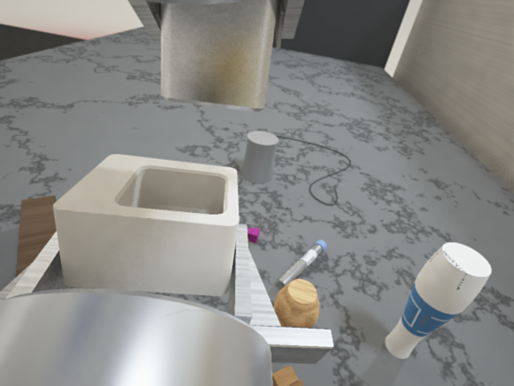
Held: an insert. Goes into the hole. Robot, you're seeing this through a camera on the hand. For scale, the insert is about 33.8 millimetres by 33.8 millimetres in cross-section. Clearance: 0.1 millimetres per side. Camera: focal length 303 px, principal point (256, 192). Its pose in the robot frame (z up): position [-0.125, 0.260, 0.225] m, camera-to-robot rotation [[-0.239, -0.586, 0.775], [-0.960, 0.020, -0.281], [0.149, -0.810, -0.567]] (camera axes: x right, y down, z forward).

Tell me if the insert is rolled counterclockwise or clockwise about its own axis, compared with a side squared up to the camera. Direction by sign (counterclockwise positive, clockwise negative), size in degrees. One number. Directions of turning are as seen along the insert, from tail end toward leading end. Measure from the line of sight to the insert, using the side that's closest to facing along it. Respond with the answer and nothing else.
-4
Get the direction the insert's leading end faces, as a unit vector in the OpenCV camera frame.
[-0.12, 0.92, 0.37]
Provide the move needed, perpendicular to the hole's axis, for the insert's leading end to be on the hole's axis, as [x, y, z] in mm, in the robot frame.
[-10.6, 12.5, 2.4]
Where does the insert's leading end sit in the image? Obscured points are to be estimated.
(216, 101)
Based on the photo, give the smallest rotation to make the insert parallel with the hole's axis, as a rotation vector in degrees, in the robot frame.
[1, -4, 0]
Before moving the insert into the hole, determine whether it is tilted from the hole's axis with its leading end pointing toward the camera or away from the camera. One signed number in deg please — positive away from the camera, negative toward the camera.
-3
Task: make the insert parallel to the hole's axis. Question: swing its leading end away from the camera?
Yes
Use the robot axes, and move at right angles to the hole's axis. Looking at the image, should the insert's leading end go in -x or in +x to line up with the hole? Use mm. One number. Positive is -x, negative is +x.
11
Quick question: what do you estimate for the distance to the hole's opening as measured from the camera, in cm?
11.5 cm
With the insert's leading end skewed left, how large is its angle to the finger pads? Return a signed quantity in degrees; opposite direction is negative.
8
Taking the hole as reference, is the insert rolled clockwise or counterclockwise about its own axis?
Clockwise
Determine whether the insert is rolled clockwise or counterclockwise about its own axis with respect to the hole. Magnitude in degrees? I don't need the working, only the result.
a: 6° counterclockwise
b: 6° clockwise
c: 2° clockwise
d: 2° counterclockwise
c
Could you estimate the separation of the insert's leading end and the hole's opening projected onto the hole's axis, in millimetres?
30
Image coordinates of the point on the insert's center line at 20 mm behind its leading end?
(220, 41)
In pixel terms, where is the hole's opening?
(178, 186)
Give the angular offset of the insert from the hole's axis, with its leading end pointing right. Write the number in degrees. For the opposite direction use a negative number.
1
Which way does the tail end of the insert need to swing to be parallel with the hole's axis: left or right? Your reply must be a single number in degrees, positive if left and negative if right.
-1
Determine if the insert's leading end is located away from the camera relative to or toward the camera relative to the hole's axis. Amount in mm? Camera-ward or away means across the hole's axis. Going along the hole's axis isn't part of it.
12 mm away
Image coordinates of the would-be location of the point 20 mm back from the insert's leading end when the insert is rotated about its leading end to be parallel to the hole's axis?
(222, 41)
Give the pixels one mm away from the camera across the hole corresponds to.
1.2
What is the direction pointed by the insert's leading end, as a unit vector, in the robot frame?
[-0.23, 0.03, -0.97]
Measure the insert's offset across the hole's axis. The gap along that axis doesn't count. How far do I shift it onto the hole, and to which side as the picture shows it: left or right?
11 mm to the left
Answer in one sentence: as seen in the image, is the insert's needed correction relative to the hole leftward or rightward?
Its needed correction is leftward.
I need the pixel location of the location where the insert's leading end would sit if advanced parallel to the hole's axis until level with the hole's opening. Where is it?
(209, 176)
